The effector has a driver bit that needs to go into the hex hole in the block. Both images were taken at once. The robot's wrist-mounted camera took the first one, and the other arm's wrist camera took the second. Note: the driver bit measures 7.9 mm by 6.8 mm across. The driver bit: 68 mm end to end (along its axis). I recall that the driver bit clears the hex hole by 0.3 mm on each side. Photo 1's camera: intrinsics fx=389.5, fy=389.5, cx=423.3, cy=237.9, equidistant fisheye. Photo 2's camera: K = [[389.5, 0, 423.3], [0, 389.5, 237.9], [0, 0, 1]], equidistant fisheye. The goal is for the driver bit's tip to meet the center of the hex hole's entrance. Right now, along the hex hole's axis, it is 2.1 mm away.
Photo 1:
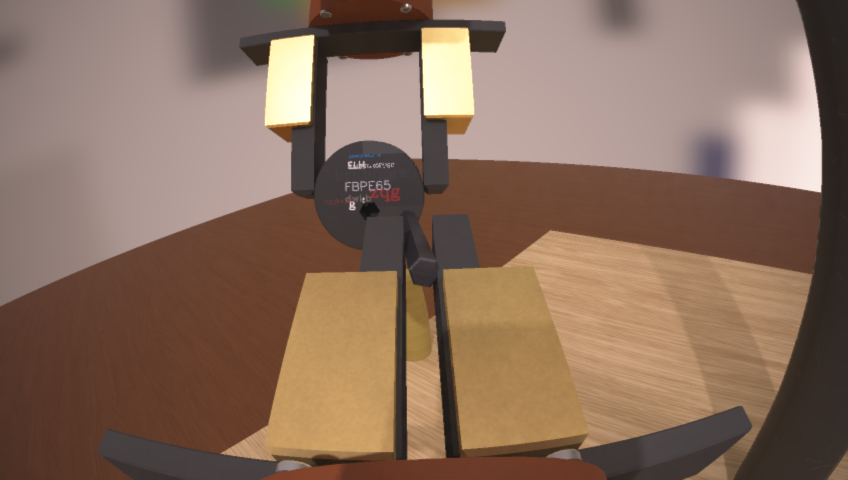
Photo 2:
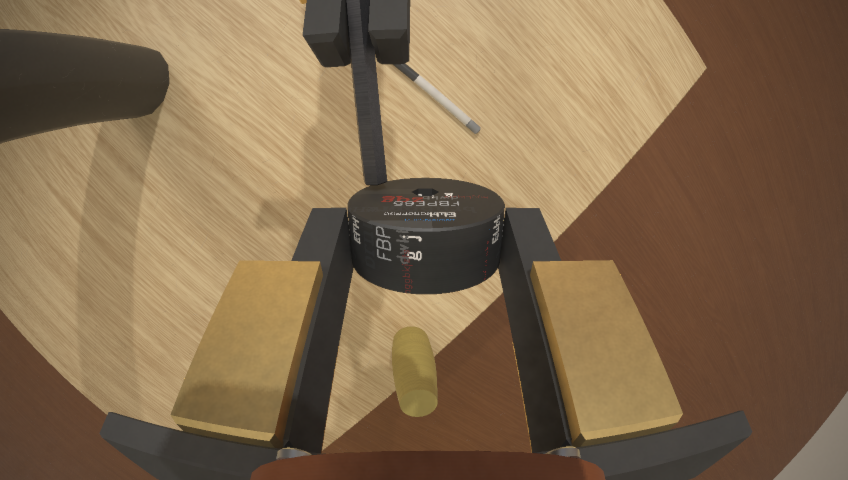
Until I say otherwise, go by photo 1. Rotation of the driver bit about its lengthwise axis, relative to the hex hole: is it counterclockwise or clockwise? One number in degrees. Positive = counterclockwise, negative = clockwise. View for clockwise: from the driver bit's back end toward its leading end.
-14
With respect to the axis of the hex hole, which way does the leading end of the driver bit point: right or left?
Left
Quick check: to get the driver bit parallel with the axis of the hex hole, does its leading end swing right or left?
Right
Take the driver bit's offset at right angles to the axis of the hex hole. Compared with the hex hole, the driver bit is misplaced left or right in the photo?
Right
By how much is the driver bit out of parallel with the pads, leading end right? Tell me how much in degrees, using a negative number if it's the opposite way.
-4
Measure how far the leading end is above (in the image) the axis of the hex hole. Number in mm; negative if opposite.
-2.9
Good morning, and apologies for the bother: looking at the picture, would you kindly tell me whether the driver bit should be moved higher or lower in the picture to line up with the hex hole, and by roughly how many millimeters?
Higher, by 2.9 mm
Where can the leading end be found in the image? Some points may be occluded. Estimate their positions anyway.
(407, 219)
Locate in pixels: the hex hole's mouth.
(369, 211)
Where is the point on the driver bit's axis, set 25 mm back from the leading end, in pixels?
(412, 232)
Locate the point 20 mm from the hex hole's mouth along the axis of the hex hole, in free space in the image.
(363, 220)
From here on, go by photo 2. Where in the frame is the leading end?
(375, 182)
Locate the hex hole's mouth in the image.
(425, 192)
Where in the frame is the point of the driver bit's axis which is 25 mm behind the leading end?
(367, 102)
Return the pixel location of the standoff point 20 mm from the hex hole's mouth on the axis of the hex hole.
(425, 126)
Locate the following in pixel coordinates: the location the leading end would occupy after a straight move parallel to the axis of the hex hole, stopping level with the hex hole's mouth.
(375, 188)
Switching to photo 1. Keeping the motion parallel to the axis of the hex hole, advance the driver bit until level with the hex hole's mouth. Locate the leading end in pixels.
(407, 218)
